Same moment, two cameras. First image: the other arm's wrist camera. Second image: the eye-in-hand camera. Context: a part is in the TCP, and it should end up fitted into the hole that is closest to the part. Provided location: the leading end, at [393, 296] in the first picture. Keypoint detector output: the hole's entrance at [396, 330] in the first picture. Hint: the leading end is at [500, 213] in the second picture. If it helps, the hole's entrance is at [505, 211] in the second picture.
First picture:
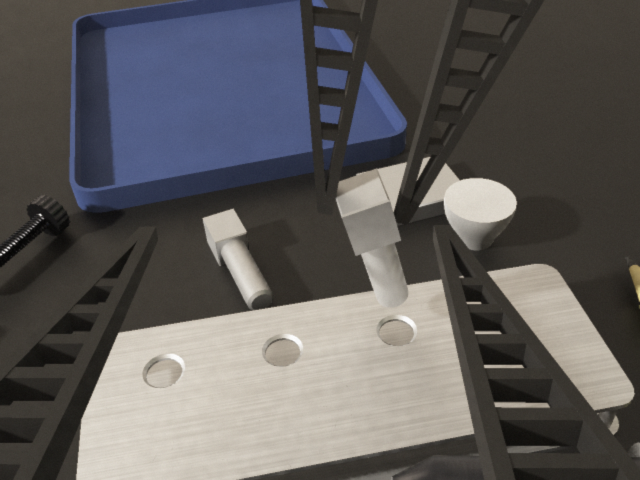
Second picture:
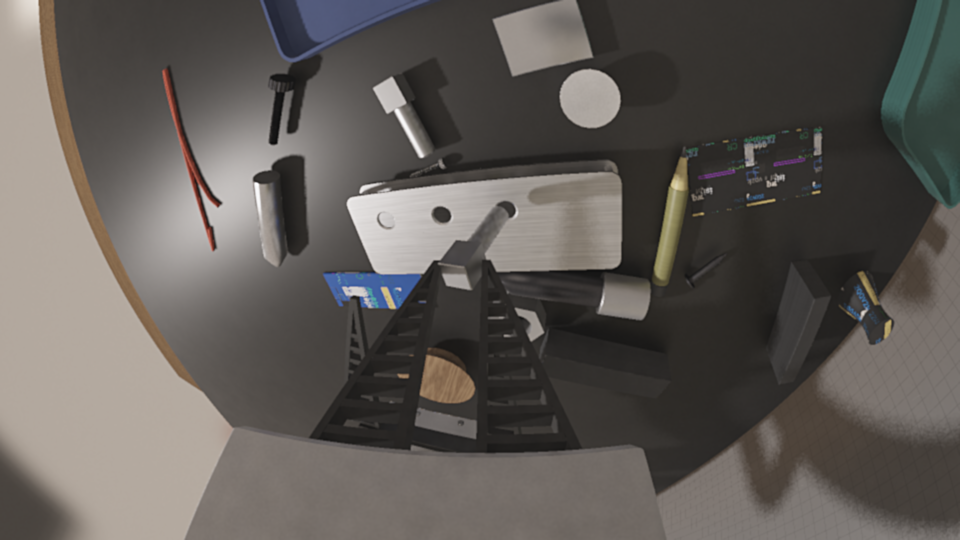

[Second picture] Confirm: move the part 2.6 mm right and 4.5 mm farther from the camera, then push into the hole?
No. Swing the part's rear end 10.7° right and 10.5° closer to the camera, pivoting on its leading end. Then make that move, and slide it straight in.

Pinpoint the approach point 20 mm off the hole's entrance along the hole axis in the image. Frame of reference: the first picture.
[399, 291]

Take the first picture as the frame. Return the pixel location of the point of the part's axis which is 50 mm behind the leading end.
[362, 200]

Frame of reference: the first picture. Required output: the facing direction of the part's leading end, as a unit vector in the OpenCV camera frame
[0.26, 0.63, 0.73]

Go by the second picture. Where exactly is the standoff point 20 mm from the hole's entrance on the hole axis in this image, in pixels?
[500, 228]

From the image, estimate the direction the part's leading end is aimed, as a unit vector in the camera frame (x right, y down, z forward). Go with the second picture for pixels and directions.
[0.44, -0.65, 0.62]

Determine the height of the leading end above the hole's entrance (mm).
12.5 mm

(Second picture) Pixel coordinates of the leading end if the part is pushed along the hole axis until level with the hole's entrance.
[503, 203]

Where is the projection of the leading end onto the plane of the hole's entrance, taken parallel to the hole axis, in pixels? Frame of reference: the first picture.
[391, 319]

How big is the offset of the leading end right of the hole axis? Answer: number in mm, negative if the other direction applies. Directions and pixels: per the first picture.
-2.0
